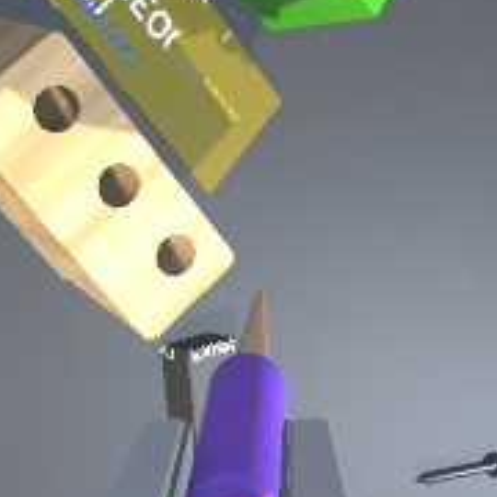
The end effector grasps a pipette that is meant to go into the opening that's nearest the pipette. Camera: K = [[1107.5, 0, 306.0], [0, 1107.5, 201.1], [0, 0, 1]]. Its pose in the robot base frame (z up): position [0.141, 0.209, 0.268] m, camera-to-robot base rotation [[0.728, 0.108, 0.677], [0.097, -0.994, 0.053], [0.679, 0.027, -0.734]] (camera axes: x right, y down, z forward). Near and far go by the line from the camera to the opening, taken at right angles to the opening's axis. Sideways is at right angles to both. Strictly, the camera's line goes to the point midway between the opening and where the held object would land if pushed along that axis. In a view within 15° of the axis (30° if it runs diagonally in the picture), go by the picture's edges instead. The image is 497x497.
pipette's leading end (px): (259, 294)
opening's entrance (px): (175, 255)
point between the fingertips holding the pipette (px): (238, 454)
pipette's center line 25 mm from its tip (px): (254, 340)
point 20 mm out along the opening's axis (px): (215, 278)
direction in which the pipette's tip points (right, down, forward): [0.00, -0.24, 0.97]
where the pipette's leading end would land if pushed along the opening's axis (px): (174, 245)
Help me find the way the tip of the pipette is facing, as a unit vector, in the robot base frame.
[0.63, 0.29, -0.72]
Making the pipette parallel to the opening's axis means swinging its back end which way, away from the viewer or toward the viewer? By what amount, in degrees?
26° away
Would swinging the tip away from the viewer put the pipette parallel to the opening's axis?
no
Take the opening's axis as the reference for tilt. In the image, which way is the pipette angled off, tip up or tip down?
Tip up
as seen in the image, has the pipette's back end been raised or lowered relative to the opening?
it's been lowered.
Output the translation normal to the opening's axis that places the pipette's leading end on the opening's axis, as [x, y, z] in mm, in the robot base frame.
[0.9, -2.1, -0.3]
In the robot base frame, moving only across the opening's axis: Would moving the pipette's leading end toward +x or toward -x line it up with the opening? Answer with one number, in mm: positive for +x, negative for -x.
0.9
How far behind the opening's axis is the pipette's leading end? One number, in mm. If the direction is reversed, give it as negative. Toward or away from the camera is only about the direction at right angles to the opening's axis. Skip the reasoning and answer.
-1.6
